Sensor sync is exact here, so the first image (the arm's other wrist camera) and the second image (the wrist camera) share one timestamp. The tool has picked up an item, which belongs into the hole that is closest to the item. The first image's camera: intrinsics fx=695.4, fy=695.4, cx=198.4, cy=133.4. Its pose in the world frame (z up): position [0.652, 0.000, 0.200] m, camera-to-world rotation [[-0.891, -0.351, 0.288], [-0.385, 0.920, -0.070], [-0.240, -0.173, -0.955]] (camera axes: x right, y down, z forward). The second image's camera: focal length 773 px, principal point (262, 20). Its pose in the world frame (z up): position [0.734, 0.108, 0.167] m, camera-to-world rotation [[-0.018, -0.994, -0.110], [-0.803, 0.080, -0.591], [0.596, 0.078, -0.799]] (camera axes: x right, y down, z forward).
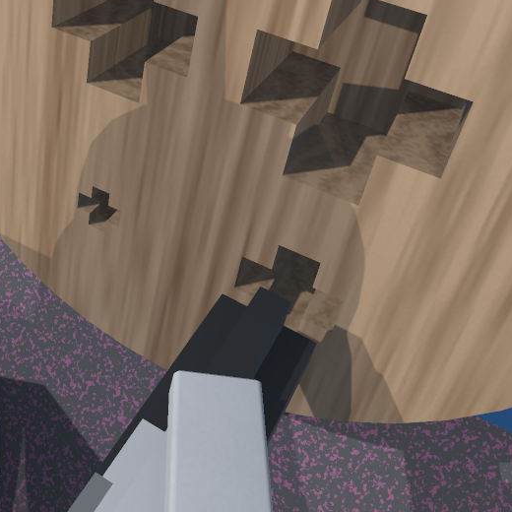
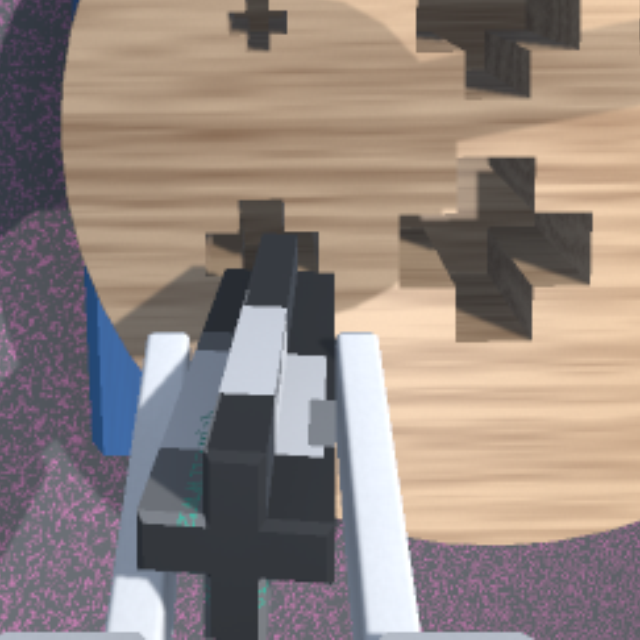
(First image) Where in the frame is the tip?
(266, 325)
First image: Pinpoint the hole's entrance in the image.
(286, 294)
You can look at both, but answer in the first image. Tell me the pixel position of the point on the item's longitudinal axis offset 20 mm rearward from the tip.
(222, 399)
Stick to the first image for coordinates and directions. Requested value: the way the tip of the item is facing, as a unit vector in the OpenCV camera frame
[0.48, -0.47, 0.74]
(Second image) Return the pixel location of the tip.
(280, 285)
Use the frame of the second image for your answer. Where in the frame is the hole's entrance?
(261, 254)
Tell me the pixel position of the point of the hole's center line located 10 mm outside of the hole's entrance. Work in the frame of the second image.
(261, 274)
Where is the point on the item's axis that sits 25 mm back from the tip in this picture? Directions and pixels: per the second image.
(269, 348)
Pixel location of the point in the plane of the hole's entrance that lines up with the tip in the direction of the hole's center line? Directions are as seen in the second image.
(278, 253)
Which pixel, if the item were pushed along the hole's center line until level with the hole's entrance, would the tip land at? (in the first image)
(290, 282)
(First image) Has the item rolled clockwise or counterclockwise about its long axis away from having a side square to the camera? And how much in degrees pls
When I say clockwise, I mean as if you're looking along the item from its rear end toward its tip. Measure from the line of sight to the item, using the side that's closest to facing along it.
9° counterclockwise
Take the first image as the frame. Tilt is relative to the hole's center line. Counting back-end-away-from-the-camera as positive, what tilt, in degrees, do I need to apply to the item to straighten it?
-6 degrees
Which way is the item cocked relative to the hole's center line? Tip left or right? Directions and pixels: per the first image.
Right
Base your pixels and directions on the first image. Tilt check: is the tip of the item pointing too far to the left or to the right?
right
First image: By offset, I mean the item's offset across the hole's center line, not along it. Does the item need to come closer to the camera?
No.
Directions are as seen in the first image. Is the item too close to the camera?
Yes.
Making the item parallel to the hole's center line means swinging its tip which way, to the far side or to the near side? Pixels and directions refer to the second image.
Near side
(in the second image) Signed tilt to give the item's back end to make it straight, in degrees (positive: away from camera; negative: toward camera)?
+3°
